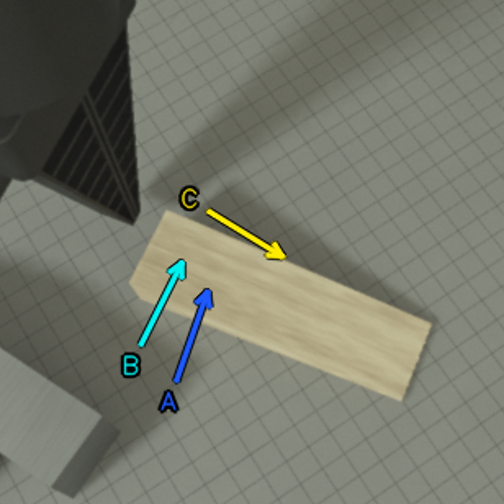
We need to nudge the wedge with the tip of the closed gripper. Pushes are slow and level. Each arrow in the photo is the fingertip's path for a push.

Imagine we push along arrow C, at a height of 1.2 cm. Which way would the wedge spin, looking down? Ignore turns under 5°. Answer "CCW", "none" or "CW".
none
